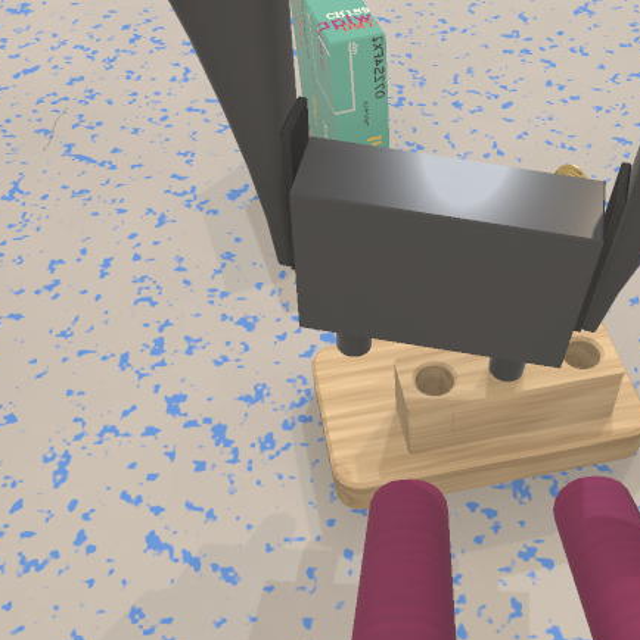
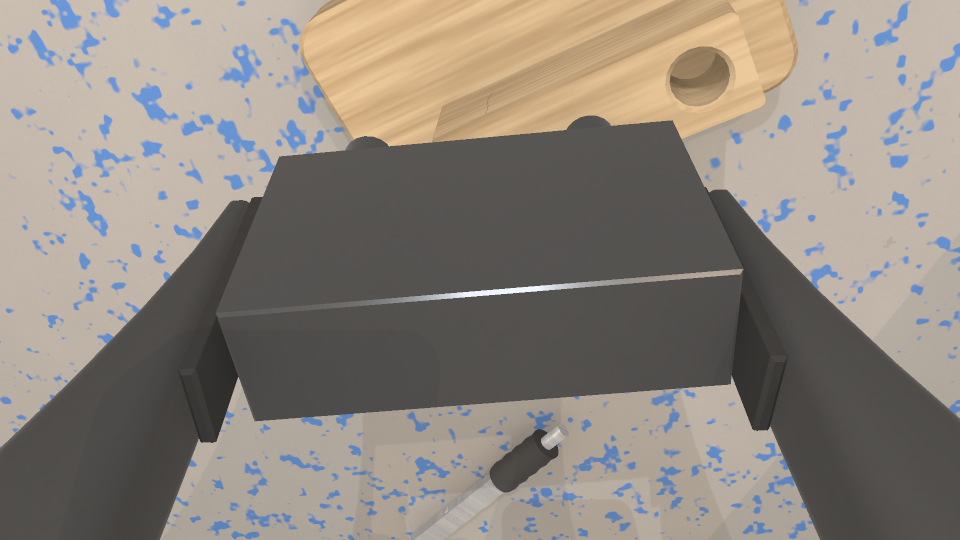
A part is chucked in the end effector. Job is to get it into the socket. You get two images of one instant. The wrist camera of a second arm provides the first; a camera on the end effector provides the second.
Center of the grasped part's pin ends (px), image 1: (429, 356)
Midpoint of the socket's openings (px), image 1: (509, 365)
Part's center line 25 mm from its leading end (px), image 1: (439, 284)
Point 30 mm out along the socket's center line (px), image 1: (521, 271)
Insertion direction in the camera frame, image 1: [0.00, 0.60, 0.80]
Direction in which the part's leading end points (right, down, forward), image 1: [-0.07, 0.55, 0.83]
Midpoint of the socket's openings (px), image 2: (592, 125)
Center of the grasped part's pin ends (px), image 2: (478, 147)
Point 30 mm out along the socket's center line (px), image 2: (602, 215)
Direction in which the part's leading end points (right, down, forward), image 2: [-0.01, -0.58, 0.82]
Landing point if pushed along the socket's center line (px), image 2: (479, 142)
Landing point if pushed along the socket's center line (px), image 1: (429, 362)
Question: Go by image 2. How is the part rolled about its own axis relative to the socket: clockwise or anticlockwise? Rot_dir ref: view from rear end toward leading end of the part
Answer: Clockwise
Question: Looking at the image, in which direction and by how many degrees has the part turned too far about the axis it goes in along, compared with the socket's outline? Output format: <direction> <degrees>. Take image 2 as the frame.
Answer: clockwise 21
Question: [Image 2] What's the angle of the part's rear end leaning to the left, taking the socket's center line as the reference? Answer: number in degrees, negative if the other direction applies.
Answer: -5
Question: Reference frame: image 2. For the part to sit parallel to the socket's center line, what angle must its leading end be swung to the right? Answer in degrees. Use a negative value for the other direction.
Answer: 5
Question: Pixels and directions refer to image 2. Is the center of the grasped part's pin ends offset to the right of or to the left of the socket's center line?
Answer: Left
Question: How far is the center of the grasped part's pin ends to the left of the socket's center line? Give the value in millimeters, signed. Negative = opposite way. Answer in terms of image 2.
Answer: 18.6
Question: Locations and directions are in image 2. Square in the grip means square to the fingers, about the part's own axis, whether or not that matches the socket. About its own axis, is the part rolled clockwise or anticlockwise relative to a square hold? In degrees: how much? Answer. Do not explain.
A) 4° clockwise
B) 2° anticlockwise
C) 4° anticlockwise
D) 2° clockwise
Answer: C
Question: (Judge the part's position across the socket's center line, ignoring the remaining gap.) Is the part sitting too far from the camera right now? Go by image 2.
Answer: Yes
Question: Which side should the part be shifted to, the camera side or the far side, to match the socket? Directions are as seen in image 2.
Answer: The camera side, 3.4 mm.
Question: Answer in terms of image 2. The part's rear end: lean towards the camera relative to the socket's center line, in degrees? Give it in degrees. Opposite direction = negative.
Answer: -2
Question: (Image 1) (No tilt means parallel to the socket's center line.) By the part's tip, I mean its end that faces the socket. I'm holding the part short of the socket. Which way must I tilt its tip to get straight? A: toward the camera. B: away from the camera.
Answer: A
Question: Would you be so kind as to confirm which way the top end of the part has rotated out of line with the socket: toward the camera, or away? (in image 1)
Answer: Toward
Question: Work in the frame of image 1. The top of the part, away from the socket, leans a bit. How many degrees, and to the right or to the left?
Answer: 4° to the right
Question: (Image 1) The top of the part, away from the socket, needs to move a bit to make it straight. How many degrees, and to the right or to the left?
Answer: 4° to the left
